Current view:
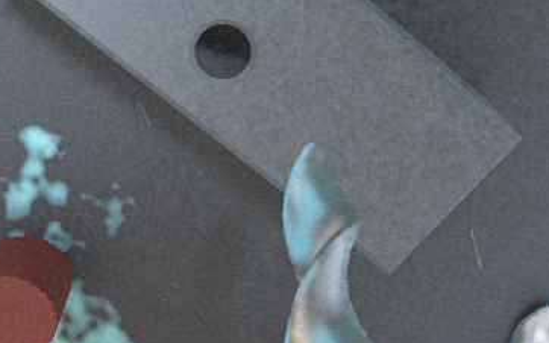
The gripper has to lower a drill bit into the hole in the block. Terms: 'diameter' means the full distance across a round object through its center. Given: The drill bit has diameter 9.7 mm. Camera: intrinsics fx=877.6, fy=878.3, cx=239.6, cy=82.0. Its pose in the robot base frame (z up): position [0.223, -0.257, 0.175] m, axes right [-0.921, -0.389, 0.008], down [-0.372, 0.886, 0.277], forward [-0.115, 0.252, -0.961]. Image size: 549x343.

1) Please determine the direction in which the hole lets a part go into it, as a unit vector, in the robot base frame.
[0.00, 0.00, -1.00]

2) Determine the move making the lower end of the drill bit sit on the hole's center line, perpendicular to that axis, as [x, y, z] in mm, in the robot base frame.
[14.6, -0.6, 0.0]

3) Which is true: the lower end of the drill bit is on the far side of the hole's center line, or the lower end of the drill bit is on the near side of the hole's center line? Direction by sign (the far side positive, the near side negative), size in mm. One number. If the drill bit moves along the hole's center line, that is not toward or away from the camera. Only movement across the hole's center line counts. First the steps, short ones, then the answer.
Leading end at [319, 173], hole at [222, 53]
Gap along the axis ≈ 40.4 mm
Pushed straight in, it lands at [297, 87]
Its miss has a component of 42.3 px to the far side
Scale that way ≈ 5.49 px/mm
Offset = 42.3 / 5.49 = 7.7 mm
Answer: 7.7

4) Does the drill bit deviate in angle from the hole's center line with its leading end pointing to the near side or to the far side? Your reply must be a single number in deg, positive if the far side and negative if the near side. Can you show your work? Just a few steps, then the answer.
If it were straight, the drill bit would be seen about 23° from end-on
It's seen about 32° from end-on
Its rear end leans 32 - 23 = 9° to the far side, so its leading end points to the near side
Answer: -9

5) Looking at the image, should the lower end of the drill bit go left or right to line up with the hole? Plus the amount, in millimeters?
12.4 mm left

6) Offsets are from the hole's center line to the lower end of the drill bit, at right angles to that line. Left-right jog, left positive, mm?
12.4 mm

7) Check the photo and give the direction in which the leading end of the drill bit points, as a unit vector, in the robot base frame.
[0.03, -0.19, -0.98]
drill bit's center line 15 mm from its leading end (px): [324, 241]
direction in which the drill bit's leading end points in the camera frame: [0.04, -0.45, 0.89]
